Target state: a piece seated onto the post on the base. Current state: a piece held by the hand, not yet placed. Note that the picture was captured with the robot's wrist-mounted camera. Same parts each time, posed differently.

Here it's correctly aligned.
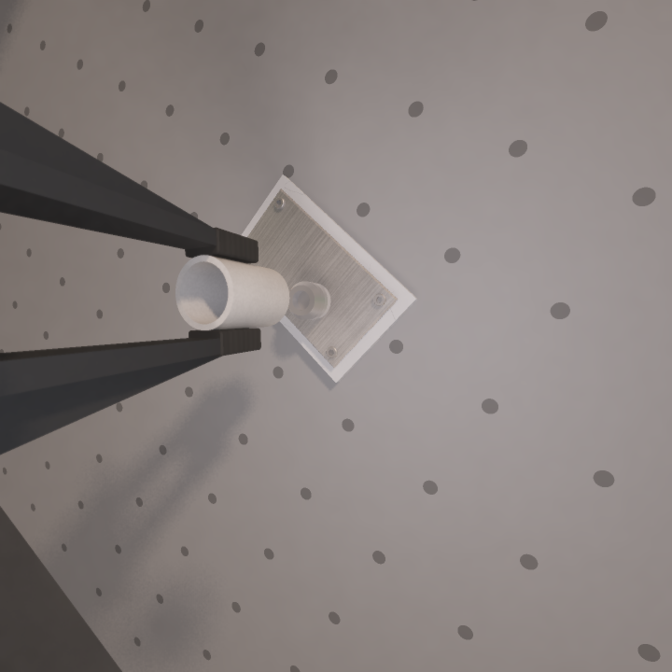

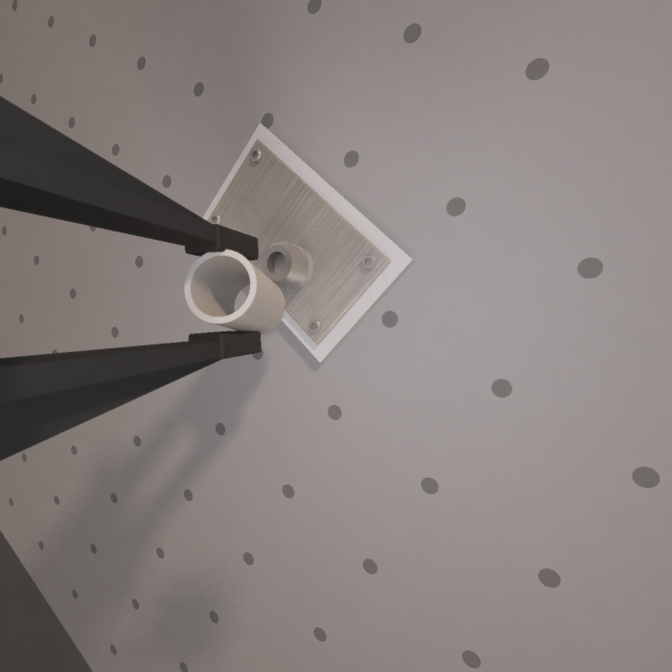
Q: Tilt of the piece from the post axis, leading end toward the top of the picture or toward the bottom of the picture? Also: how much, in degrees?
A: 12.1° down
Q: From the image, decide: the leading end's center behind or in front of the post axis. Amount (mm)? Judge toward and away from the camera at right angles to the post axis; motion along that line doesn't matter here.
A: 2.5 mm behind
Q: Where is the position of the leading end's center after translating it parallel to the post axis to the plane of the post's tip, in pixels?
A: (266, 306)
